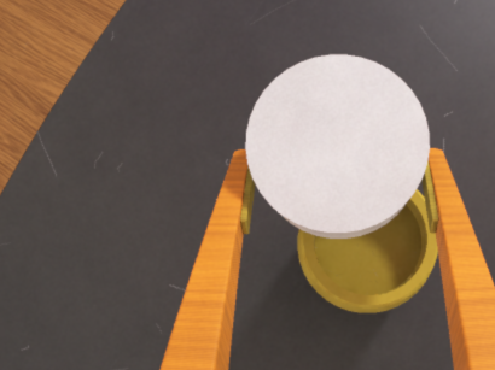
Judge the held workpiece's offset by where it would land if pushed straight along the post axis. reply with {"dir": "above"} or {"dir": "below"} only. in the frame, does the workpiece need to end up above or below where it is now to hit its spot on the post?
{"dir": "below"}
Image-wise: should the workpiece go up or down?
Down
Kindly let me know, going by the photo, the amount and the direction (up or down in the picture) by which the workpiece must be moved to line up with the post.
Down, 24.7 mm
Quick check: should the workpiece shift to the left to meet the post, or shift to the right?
It should shift to the right.
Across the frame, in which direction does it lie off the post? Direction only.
left
